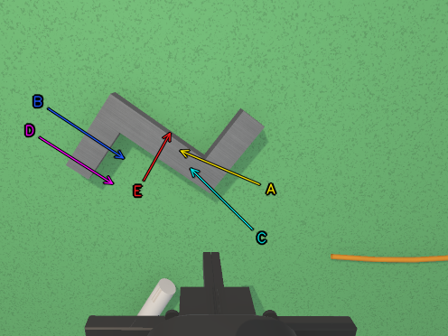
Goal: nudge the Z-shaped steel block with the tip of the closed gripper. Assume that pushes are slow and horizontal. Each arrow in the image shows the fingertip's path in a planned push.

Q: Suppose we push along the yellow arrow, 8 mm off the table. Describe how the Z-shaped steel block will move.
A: It slides along with almost no turn.
